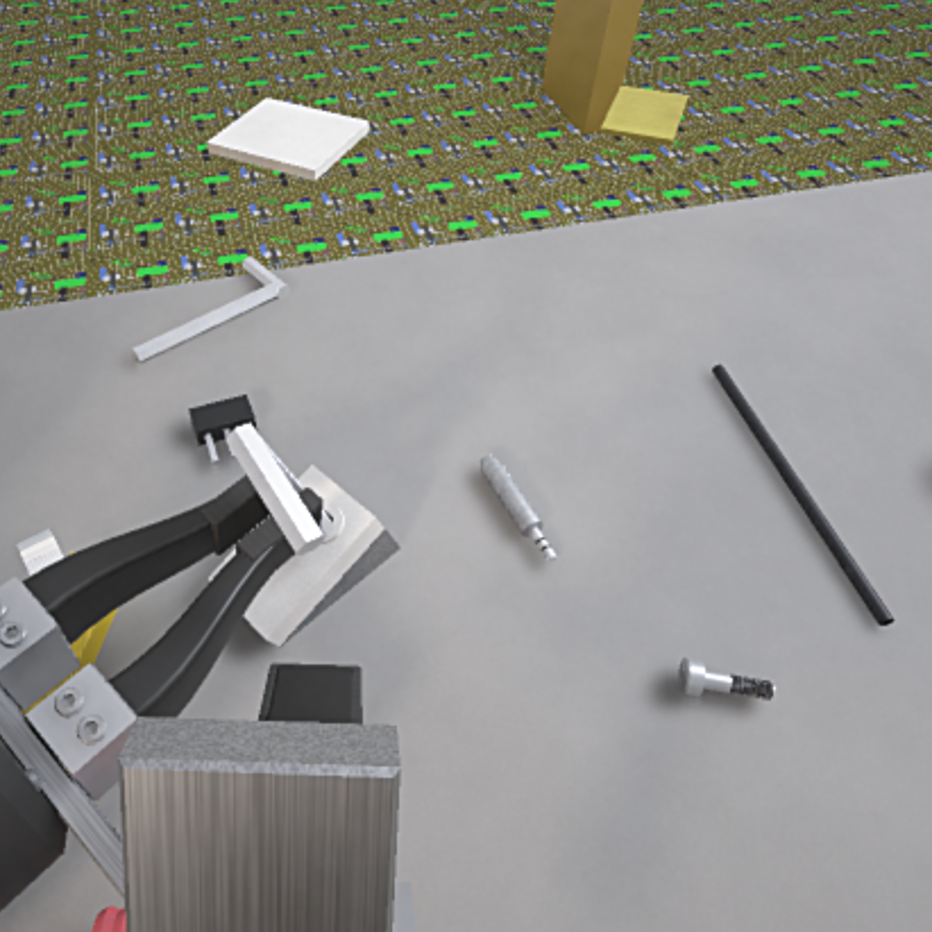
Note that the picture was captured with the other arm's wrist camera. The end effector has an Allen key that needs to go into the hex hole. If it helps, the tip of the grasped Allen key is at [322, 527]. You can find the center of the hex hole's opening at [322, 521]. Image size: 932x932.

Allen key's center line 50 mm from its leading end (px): [282, 484]
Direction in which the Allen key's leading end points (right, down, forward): [0.19, 0.31, 0.93]
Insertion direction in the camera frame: [0.31, 0.40, 0.86]
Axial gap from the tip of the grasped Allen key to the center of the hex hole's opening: 3 mm
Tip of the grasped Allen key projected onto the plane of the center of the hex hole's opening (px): [325, 530]
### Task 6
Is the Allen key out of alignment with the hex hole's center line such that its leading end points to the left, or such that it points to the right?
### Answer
Left
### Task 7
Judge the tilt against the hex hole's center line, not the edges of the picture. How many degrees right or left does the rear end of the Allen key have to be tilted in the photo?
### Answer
7° left.
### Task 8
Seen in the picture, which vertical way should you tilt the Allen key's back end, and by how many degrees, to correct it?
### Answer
Up, 6°
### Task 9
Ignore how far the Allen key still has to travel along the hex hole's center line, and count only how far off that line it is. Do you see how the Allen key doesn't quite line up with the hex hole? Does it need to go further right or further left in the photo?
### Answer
It needs to go further left.
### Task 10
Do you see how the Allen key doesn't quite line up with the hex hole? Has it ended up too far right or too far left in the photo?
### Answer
It's ended up too far right.
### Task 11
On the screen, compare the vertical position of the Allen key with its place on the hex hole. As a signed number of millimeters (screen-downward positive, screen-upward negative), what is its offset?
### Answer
+3 mm
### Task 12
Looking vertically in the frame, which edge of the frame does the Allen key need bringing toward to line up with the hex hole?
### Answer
The top edge
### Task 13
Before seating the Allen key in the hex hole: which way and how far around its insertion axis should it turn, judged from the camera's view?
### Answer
counterclockwise 14°
